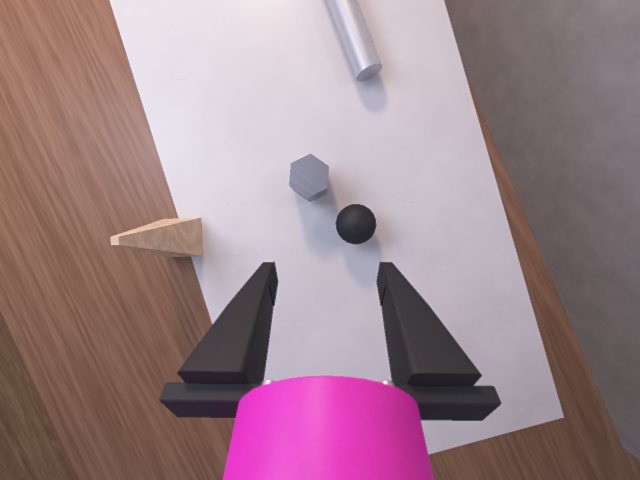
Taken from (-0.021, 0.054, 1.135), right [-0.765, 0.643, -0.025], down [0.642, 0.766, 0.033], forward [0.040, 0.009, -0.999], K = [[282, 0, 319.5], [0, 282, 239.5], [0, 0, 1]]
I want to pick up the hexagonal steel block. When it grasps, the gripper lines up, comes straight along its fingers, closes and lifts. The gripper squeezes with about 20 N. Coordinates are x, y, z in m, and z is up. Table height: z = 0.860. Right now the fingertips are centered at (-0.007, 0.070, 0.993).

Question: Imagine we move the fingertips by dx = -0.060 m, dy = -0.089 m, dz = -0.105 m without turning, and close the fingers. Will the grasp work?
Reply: No.
